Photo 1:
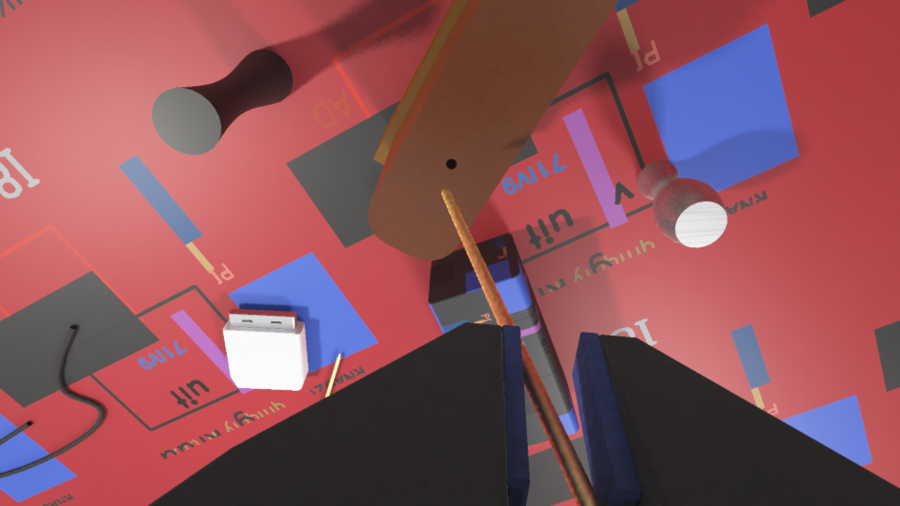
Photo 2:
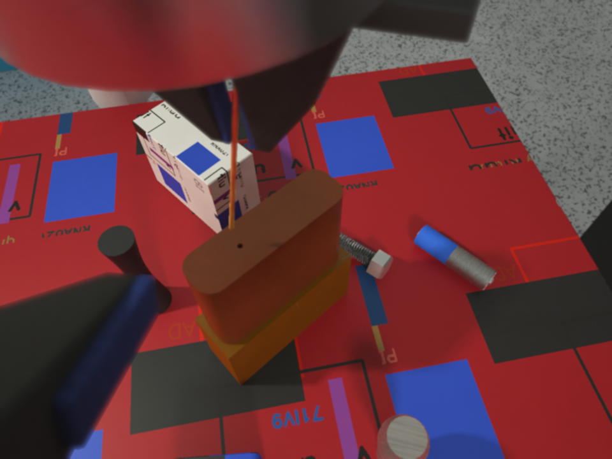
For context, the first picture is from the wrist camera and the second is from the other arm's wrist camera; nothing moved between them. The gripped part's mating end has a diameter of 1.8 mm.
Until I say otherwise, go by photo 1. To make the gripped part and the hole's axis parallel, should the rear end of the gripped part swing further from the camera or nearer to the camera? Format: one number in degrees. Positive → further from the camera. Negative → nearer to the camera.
0
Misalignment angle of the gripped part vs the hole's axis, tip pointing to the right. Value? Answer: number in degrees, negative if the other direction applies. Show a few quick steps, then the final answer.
Tip at [443, 188]
50 mm back along its center line: [514, 343]
If it were straight, that would be at [436, 344]
The difference has a component of 78.9 px to the right
At about 8.65 px/mm, that's 78.9 / 8.65 = 9.1 mm
Its rear end leans asin(9.1 / 50) = 10° that way, so its tip points to the left
=> -10
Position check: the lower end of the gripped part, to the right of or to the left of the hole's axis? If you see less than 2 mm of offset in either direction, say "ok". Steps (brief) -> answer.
Tip at [443, 188], hole at [451, 164]
Gap along the axis ≈ 11.7 mm
Pushed straight in, it lands at [444, 168]
Its miss has a component of 6.8 px to the left
Scale that way ≈ 4.64 px/mm
Offset = 6.8 / 4.64 = 1.5 mm
=> ok
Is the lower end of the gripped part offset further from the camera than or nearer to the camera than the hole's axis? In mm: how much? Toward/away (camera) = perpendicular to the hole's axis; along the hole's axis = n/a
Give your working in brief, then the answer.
Photo 1: tip at [443, 188], hole at [451, 164]
Photo 2: tip at [231, 230], hole at [240, 245]
Let g be the gap along the axis, d the offset away from photo 1's camera, and s the offset to the right in photo 1
s ≈ -1.5 mm
In photo 1 it looks 4.7 mm out along the axis: 0.31 g + 0.95 d + 0.02 s = 4.7
In photo 2 it looks 6.4 mm out along the axis: 0.55 g - 0.68 d - 0.49 s = 6.4
Solving: g = 11.7 mm, d = 1.2 mm
=> Further, 1.2 mm
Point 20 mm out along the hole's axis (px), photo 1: [451, 199]
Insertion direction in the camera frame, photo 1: [0.00, -0.46, 0.89]
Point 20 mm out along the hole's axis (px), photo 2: [232, 217]
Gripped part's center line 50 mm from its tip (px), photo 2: [234, 146]
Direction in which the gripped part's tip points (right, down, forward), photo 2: [-0.15, 0.50, 0.85]
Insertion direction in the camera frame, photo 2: [0.02, 0.56, 0.83]
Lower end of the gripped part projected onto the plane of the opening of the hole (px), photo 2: [235, 247]
